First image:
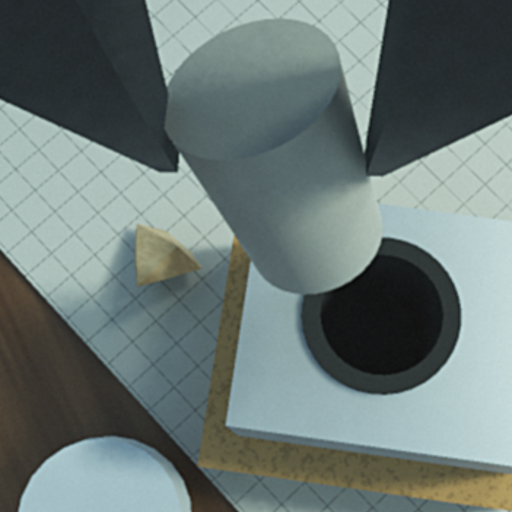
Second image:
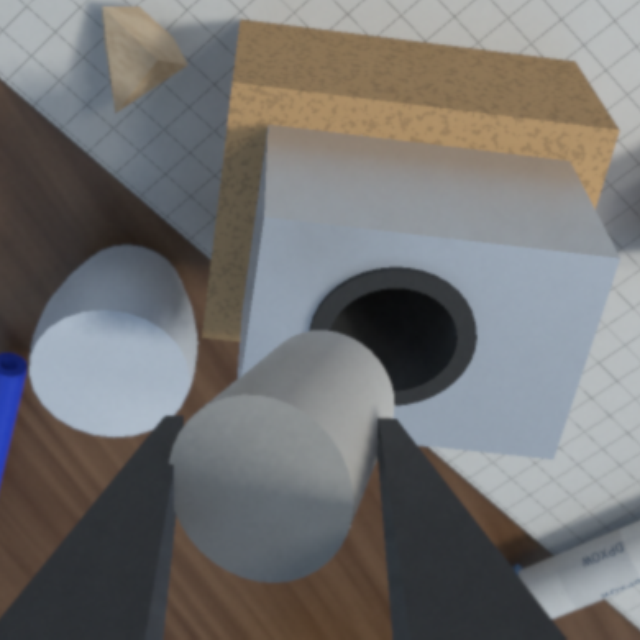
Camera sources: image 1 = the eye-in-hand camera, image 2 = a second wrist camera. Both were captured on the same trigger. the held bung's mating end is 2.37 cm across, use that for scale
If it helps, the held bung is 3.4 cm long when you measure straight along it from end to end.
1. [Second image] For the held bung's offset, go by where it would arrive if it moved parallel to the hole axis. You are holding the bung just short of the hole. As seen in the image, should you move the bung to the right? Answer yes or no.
Yes
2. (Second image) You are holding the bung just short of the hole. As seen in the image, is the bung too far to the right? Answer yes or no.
No
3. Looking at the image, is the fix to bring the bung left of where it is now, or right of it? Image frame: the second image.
The fix is to bring it right.
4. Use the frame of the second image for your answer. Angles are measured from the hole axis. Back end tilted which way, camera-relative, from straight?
Toward the camera.
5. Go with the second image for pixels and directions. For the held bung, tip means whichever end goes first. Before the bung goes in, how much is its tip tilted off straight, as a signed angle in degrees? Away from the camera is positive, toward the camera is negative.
+22.0°
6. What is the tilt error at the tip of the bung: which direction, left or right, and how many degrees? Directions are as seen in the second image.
Right, 14.2°
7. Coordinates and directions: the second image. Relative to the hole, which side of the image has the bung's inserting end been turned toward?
Right
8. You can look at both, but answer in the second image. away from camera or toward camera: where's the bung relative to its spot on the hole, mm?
toward camera, 9.5 mm
